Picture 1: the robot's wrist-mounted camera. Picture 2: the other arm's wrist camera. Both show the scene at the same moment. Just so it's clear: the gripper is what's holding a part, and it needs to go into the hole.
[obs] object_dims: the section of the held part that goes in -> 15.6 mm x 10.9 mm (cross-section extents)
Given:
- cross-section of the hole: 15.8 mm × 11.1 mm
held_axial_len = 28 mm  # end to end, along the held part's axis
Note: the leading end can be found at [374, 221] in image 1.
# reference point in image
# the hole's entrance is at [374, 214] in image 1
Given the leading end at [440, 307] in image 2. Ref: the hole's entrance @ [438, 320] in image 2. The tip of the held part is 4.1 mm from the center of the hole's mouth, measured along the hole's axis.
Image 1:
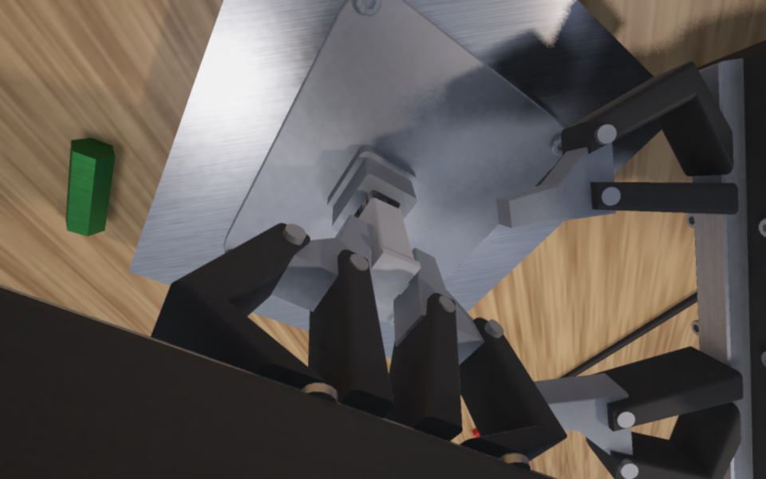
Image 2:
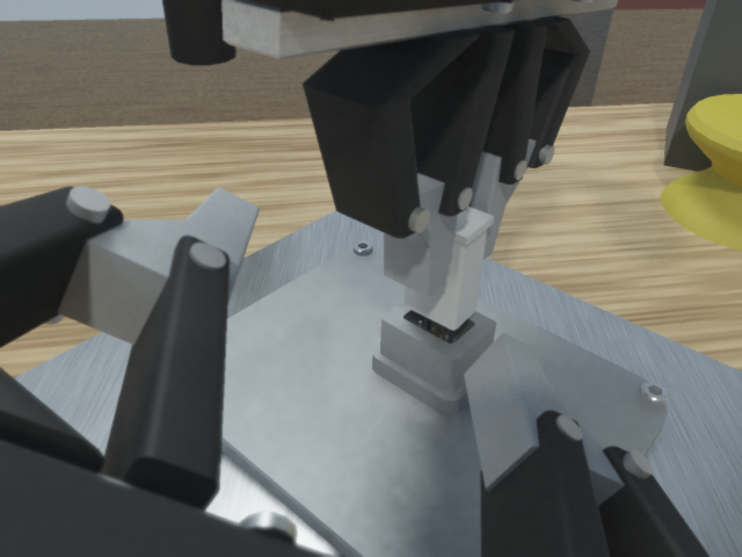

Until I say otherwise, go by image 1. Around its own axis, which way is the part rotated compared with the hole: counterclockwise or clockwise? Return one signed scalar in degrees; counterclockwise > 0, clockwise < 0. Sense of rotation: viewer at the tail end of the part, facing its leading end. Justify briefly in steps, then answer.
Across its leading end, its midline runs from [359, 215] to [389, 228]
Matched to the hole, that would run from [359, 214] to [388, 228]
So it's rolled about 2° counterclockwise
Answer: 2
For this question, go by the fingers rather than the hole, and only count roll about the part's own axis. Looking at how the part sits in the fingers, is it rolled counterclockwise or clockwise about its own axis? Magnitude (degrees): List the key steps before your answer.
Across its leading end, its midline runs from [359, 215] to [389, 228]
Square in the fingers, that would run from [359, 215] to [389, 228]
So it's rolled about 0°
Answer: 0°
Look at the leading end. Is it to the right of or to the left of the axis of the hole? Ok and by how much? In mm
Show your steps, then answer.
Leading end at [374, 221], hole at [374, 214]
Gap along the axis ≈ 4.1 mm
Pushed straight in, it lands at [373, 214]
Its miss has a component of 0.2 px left
Scale that way ≈ 3.07 px/mm
Offset = 0.2 / 3.07 = 0.1 mm
Answer: left, 0.1 mm
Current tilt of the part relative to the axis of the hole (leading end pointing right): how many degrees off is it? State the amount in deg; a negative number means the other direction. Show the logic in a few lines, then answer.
Leading end at [374, 221]
20 mm back along its center line: [381, 263]
If it were straight, that would be at [379, 262]
The difference has a component of 2.1 px right
At about 3.62 px/mm, that's 2.1 / 3.62 = 0.6 mm
Its tail end leans asin(0.6 / 20) = 2° that way, so its leading end points left
Answer: -2
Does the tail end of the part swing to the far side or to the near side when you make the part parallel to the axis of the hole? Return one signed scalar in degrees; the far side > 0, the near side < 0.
-1
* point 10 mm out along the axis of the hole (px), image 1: [376, 232]
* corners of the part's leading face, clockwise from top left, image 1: [372, 196], [402, 209], [376, 244], [347, 233]
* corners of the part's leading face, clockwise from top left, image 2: [402, 305], [427, 285], [478, 309], [454, 332]
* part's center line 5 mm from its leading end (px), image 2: [441, 292]
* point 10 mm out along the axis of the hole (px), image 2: [442, 289]
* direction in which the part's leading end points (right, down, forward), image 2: [0.00, 0.79, 0.61]
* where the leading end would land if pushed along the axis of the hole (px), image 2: [438, 320]
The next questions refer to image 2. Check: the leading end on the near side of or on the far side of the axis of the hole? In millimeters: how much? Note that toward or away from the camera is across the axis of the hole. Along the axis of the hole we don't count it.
far side, 0.1 mm
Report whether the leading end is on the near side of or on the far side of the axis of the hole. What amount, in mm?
far side, 0.1 mm
